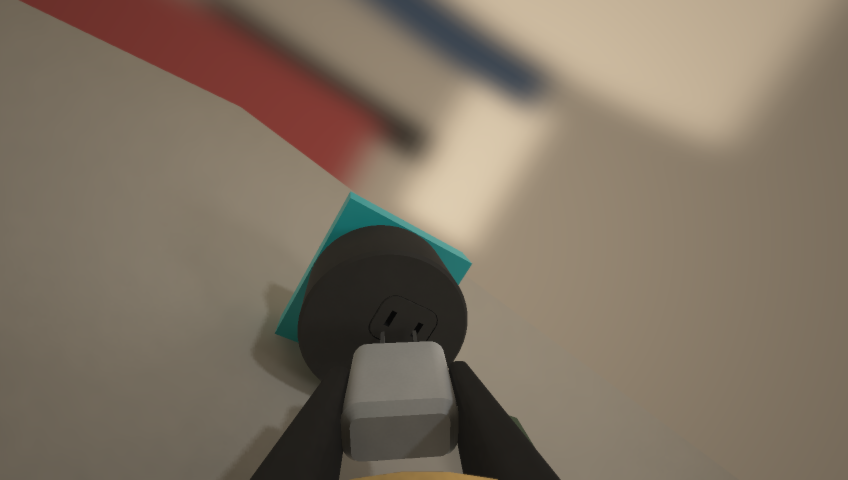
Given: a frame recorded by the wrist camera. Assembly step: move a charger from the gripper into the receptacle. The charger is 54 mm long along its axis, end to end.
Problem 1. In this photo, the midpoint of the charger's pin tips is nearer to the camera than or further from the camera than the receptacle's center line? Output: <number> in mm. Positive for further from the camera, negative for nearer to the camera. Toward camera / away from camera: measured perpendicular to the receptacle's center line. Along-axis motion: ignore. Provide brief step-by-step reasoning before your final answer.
Leading end at x=398, y=337, receptacle at x=403, y=324
Gap along the axis ≈ 2.7 mm
Pushed straight in, it lands at x=397, y=334
Its miss has a component of 7.7 px further from the camera
Scale that way ≈ 2.09 px/mm
Offset = 7.7 / 2.09 = 3.7 mm
So: 3.7
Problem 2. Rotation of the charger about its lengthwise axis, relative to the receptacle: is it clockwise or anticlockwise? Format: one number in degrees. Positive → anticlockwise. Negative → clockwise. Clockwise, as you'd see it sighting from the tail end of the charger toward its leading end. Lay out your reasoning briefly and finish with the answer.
Across its leading end, its midline runs from x=381, y=338 to x=416, y=337
Matched to the receptacle, that would run from x=383, y=330 to x=413, y=345
So it's rolled about 31° anticlockwise
So: 31
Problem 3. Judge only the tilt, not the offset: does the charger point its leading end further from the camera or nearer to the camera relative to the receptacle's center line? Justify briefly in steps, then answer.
If it were straight, the charger would be seen about 33° from end-on
It's seen about 28° from end-on
Its tail end leans 33 - 28 = 5° nearer to the camera, so its leading end points further from the camera
So: further
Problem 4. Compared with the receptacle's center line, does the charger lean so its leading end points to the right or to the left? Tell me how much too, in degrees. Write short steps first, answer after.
Leading end at x=398, y=337
50 mm back along its center line: x=400, y=427
If it were straight, that would be at x=421, y=436
The difference has a component of 17.5 px to the left
At about 3.67 px/mm, that's 17.5 / 3.67 = 4.8 mm
Its tail end leans asin(4.8 / 50) = 6° that way, so its leading end points to the right
So: 6° right
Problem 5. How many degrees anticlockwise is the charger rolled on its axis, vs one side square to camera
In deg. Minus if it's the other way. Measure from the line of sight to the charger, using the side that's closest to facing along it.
0
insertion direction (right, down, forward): [-0.19, -0.30, 0.93]
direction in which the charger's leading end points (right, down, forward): [-0.08, -0.23, 0.97]
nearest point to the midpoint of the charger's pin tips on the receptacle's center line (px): x=404, y=327
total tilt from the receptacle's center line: 8°
